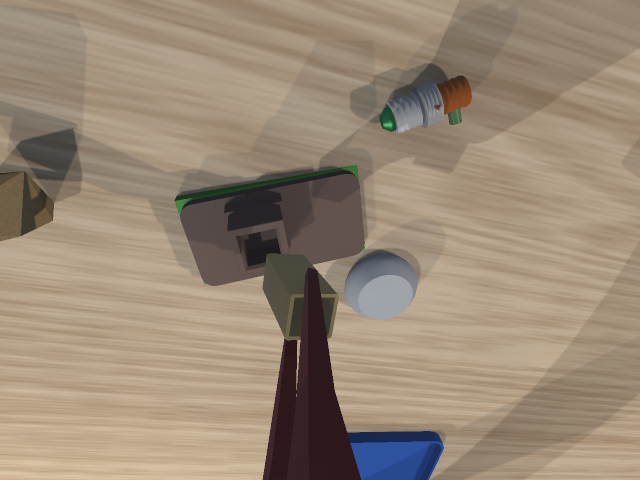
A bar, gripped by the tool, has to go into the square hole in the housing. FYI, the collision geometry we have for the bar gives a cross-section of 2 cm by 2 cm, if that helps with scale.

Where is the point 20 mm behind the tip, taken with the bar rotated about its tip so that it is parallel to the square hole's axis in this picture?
(288, 296)

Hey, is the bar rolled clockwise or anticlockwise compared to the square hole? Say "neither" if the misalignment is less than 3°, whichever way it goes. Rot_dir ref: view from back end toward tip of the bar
Clockwise

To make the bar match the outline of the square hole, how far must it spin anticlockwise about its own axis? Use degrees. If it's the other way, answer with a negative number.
20

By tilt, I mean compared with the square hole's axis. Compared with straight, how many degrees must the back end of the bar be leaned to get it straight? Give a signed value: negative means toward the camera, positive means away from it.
+9°

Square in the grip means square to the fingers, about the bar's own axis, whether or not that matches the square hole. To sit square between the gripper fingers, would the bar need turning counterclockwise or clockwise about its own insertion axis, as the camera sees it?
Clockwise

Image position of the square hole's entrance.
(261, 249)

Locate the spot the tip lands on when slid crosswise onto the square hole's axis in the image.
(264, 275)

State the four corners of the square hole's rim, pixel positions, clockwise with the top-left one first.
(239, 237), (275, 229), (282, 260), (247, 267)

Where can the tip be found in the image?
(283, 272)

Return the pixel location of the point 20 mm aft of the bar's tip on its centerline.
(294, 289)

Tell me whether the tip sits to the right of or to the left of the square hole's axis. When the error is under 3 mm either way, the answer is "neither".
Right

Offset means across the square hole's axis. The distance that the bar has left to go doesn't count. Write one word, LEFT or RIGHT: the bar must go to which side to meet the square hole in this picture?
LEFT

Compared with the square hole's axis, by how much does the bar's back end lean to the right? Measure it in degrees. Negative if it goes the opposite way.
9

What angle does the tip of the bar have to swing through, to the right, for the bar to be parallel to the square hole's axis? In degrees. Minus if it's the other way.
9

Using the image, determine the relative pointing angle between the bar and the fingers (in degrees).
23

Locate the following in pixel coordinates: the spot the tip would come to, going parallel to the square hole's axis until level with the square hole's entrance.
(279, 246)

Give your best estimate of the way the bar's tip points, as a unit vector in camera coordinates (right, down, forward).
[-0.33, -0.30, 0.90]
